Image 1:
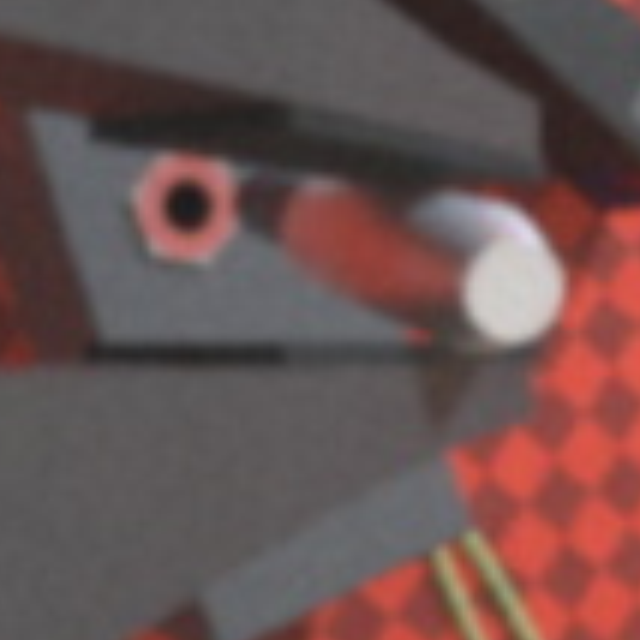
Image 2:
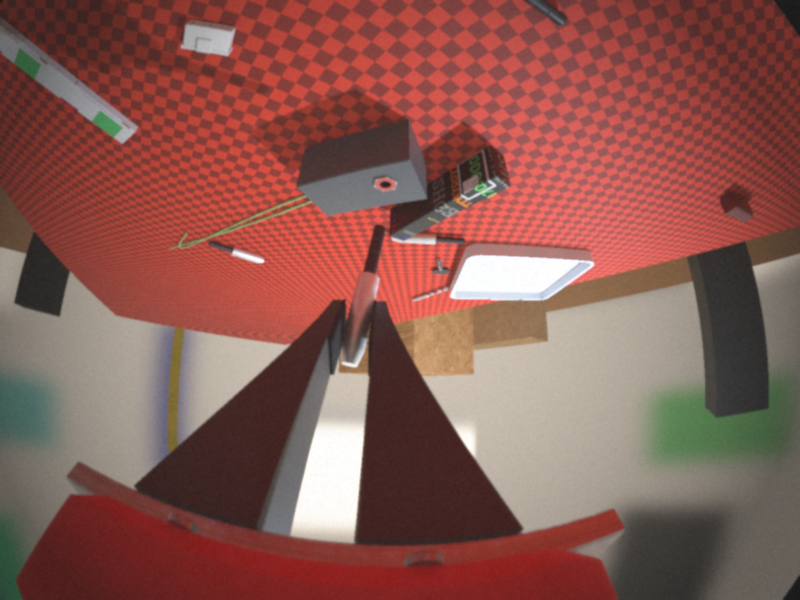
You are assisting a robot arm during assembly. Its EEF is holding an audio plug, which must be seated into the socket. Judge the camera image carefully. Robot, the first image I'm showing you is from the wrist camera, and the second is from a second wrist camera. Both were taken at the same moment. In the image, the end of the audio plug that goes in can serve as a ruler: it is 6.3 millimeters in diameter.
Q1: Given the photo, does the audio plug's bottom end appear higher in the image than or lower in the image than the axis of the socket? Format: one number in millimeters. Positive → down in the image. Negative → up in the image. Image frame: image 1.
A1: 1.0
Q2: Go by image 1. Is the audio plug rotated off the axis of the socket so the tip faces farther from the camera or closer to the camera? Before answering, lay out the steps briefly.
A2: Tip at (259, 202)
50 mm back along its center line: (412, 255)
If it were straight, that would be at (504, 161)
The difference has a component of 98.9 px closer to the camera
At about 11.49 px/mm, that's 98.9 / 11.49 = 8.6 mm
Its back end leans asin(8.6 / 50) = 10° that way, so its tip points farther from the camera
Answer: Farther
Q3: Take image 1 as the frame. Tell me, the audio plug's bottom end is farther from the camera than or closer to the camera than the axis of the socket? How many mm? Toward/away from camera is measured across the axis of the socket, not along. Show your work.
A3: Image 1: tip at (259, 202), socket at (187, 206)
Image 2: tip at (380, 226), socket at (385, 184)
Let g be the gap along the axis, d the offset away from image 1's camera, and s the offset downward in image 1
s ≈ 1.0 mm
In image 1 it looks 7.2 mm out along the axis: 0.35 g + 0.94 d - 0.01 s = 7.2
In image 2 it looks 21.8 mm out along the axis: 0.8 g + 0.59 d + 0.13 s = 21.8
Solving: g = 29.5 mm, d = -3.3 mm
Answer: Closer, 3.3 mm
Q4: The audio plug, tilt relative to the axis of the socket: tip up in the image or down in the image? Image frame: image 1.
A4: Up
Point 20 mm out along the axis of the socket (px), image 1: (251, 194)
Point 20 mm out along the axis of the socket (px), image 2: (384, 214)
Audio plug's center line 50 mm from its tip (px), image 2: (359, 317)
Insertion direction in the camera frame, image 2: [0.03, -0.97, 0.25]
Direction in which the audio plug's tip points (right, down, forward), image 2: [0.17, -0.91, 0.39]
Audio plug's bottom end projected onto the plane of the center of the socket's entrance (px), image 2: (382, 181)
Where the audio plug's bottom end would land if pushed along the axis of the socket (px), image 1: (163, 219)
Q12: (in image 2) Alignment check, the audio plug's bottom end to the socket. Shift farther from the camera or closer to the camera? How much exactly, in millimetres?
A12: Farther, 2.9 mm
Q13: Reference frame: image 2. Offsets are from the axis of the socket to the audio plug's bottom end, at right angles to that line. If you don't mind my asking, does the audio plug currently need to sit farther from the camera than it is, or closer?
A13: farther
